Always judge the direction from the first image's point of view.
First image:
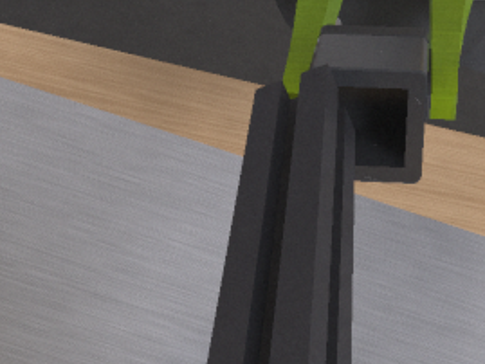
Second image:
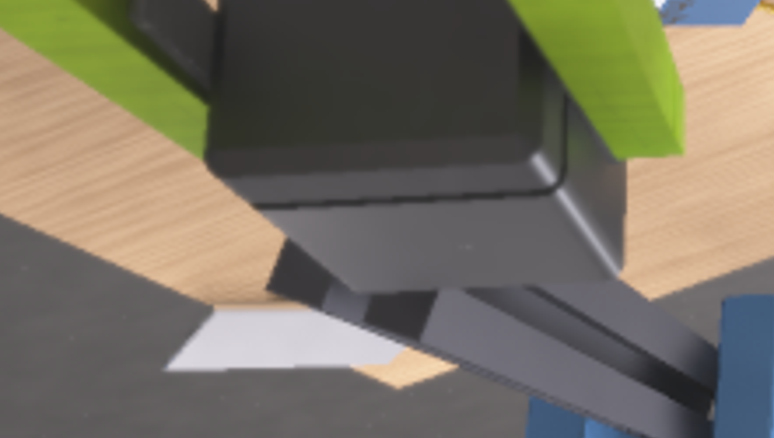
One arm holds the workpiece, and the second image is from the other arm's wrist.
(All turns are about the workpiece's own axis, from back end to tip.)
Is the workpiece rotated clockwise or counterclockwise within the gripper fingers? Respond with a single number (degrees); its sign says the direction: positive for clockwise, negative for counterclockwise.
-20
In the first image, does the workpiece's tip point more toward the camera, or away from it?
away
